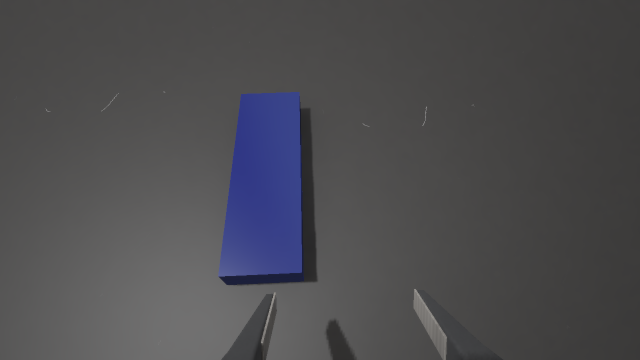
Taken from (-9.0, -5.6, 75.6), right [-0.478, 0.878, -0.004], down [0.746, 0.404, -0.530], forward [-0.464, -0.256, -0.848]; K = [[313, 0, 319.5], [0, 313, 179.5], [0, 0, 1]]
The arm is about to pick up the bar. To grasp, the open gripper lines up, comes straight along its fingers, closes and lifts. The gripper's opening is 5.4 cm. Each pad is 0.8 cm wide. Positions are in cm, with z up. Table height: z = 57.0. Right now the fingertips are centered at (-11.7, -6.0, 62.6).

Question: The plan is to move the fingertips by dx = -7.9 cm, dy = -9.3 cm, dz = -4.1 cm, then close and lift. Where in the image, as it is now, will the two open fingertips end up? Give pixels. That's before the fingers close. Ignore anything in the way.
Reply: (232, 141) and (310, 139)

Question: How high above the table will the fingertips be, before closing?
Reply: 1.5 cm

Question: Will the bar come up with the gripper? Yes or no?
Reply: Yes

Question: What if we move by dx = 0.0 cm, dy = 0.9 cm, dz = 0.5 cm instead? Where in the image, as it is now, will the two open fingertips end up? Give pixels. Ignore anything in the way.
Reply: (296, 311) and (441, 308)

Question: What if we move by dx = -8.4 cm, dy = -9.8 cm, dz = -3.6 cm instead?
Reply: (229, 129) and (307, 127)
